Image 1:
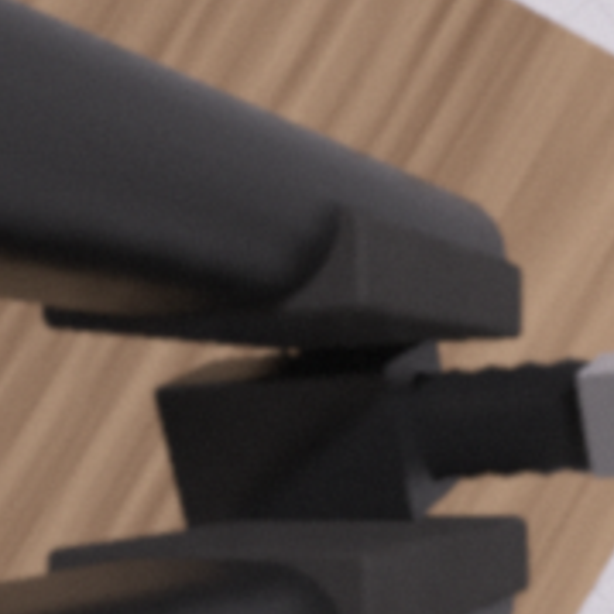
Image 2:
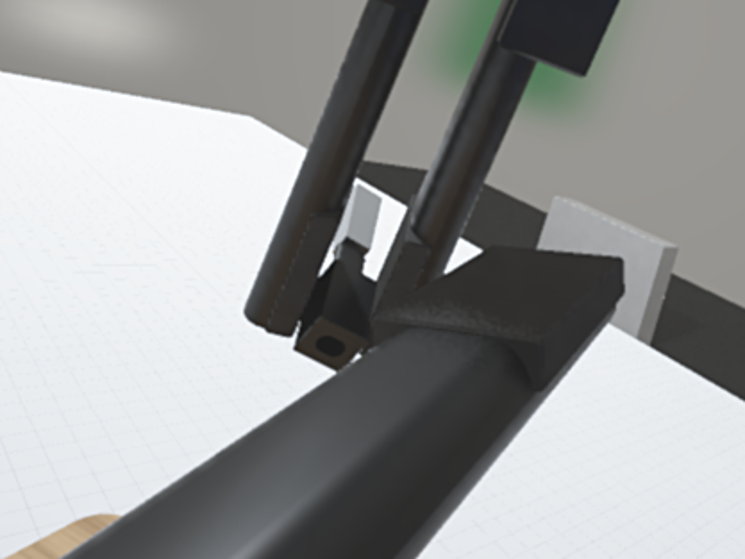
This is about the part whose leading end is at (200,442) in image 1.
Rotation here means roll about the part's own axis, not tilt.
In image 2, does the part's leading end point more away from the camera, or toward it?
Toward

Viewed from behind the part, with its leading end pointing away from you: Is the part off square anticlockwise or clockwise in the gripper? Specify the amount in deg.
Anticlockwise, 17°

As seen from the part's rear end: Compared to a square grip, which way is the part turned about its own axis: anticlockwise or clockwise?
Anticlockwise

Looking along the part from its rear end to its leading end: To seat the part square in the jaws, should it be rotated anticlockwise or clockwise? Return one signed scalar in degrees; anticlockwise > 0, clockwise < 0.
-17
